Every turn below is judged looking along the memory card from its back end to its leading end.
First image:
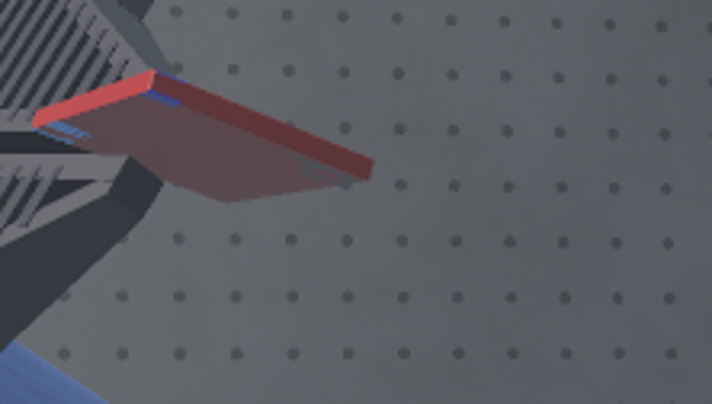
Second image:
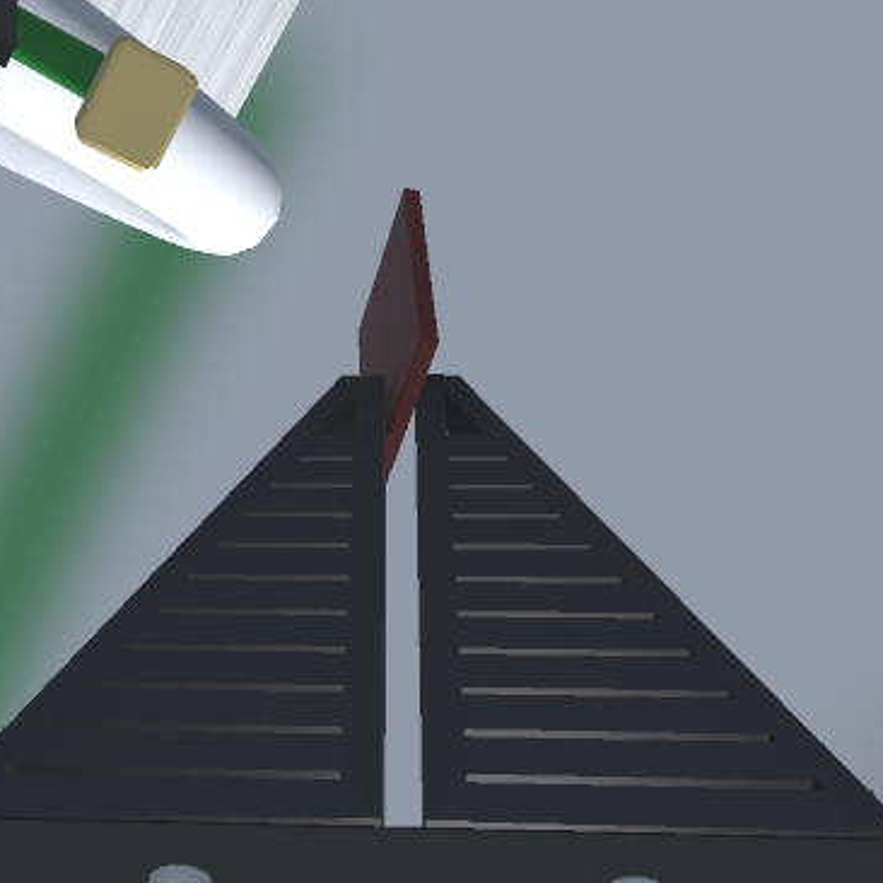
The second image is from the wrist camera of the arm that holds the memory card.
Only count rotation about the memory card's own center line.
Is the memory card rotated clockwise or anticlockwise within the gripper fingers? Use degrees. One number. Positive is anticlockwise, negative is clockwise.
-16
